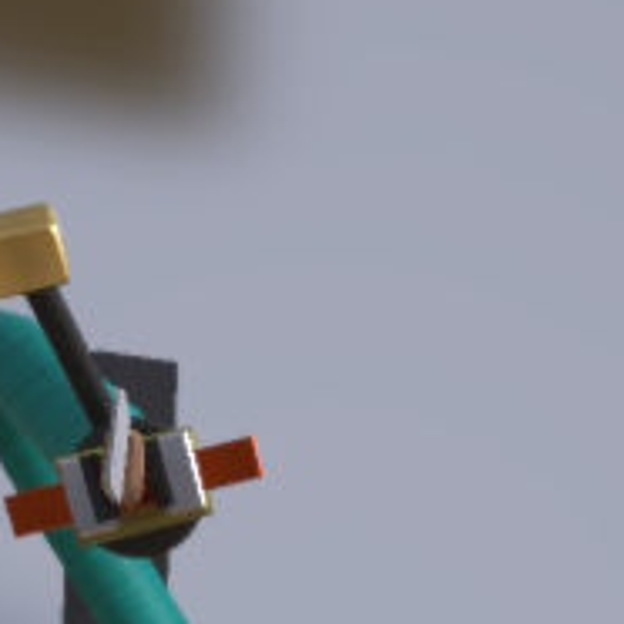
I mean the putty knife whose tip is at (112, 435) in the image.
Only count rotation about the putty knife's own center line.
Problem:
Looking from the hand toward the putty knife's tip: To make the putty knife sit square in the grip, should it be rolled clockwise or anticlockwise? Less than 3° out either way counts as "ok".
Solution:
Clockwise
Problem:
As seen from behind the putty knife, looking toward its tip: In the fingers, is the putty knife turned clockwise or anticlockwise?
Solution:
Anticlockwise
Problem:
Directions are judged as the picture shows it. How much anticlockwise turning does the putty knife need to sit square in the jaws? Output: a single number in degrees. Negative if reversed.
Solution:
22
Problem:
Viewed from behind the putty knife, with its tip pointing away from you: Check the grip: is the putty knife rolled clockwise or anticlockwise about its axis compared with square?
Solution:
Anticlockwise
